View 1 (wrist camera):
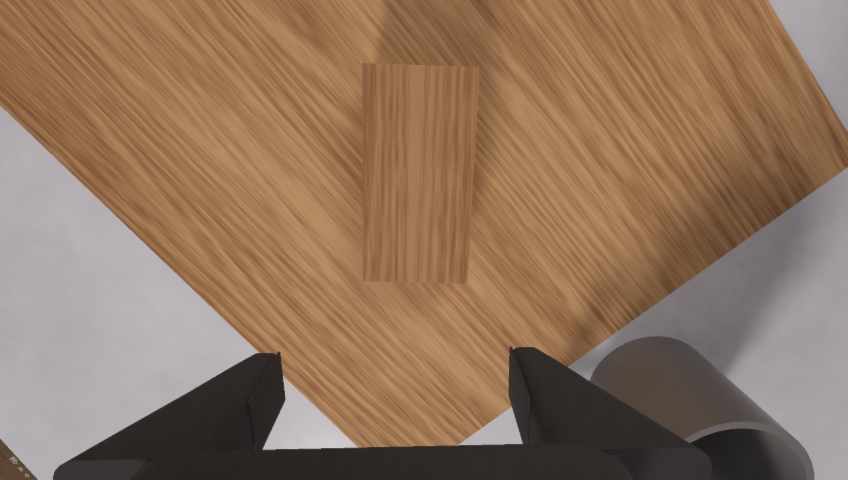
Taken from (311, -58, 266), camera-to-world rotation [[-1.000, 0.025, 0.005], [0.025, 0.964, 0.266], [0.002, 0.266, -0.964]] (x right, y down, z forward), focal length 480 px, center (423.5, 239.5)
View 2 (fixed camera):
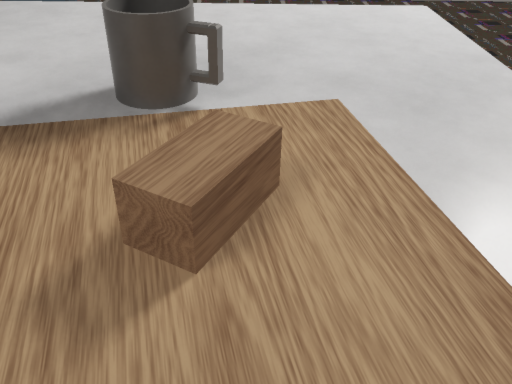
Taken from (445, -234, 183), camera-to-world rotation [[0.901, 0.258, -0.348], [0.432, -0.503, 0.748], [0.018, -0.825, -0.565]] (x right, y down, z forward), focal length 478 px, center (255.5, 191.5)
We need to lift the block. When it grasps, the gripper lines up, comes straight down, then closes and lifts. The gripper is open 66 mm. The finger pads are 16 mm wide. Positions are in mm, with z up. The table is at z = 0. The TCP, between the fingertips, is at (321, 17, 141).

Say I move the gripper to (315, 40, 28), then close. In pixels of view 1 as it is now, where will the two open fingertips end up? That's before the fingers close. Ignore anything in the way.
(358, 298) and (482, 296)

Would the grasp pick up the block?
No.

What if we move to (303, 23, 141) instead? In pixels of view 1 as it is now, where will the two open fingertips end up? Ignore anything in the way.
(346, 393) and (570, 388)

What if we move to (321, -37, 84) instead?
(310, 166) and (485, 162)

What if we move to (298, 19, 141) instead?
(363, 379) and (588, 374)

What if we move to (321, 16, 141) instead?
(282, 373) and (508, 368)

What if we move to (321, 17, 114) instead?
(305, 332) and (495, 327)

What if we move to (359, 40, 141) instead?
(166, 446) and (381, 441)

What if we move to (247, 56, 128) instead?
(524, 449) and (718, 445)
